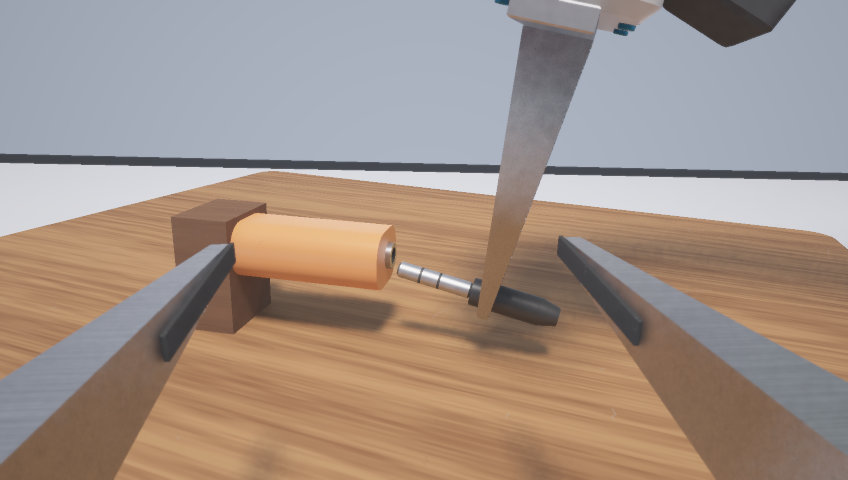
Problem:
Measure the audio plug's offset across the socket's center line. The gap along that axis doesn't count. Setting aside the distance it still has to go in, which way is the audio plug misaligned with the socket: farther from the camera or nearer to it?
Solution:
Nearer
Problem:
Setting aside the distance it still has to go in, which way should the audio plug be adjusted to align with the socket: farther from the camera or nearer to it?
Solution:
Farther
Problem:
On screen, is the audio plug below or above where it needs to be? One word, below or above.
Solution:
below
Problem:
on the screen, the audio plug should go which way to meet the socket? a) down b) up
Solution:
b
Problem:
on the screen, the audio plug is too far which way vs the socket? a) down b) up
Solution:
a
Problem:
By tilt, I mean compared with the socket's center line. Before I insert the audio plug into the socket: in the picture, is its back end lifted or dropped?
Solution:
Dropped
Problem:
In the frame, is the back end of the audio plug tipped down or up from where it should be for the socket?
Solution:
down
